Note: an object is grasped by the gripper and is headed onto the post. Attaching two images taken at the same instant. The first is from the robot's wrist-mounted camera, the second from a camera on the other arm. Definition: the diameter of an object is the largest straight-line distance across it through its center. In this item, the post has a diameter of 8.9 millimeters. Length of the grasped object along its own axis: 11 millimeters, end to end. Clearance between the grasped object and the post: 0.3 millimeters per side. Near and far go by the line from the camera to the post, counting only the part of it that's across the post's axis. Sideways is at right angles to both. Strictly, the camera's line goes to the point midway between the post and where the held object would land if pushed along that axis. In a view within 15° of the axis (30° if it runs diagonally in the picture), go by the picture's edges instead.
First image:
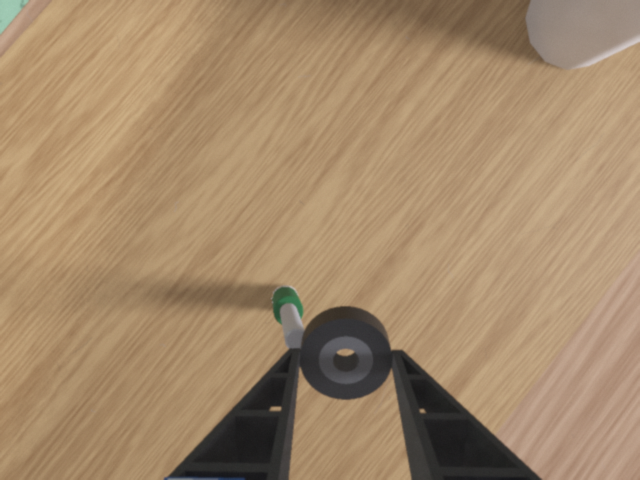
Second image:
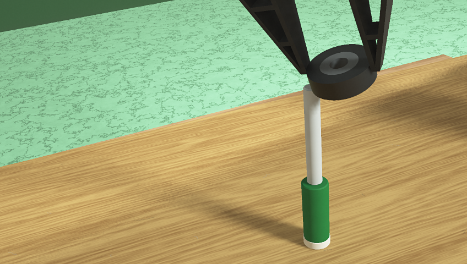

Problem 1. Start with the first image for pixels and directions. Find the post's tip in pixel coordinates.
[296, 340]

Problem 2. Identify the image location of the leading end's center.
[345, 344]

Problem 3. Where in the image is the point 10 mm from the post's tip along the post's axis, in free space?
[298, 347]

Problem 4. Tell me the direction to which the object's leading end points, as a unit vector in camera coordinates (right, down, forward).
[0.03, -0.30, 0.95]

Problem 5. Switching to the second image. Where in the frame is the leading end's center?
[343, 80]

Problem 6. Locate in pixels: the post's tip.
[311, 86]

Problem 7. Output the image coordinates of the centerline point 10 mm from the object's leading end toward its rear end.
[339, 64]

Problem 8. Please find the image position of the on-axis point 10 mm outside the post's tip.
[310, 68]

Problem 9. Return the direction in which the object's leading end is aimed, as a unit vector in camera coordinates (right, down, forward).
[0.36, 0.74, 0.57]

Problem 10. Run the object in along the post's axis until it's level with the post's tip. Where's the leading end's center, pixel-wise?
[344, 90]

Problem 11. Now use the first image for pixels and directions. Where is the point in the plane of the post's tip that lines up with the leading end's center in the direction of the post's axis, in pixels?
[342, 341]

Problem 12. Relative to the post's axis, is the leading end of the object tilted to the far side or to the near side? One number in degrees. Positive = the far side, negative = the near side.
-11

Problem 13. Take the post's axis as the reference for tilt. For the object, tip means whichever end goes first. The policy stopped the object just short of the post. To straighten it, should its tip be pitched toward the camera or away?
Its tip should be pitched away from the camera.

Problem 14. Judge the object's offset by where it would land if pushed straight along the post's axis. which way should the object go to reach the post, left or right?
left

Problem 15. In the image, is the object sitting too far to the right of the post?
Yes

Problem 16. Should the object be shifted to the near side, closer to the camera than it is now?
Yes

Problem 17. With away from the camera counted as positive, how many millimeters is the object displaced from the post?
8.4 mm

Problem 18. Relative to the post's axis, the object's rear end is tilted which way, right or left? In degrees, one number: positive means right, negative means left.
-14

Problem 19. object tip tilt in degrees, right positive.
14

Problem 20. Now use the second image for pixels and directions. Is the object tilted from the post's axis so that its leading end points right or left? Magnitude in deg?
13° right

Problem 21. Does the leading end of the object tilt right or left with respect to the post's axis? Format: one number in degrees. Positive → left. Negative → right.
-13

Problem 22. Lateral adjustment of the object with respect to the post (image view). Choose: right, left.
Left

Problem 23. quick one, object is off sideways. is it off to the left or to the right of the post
to the right
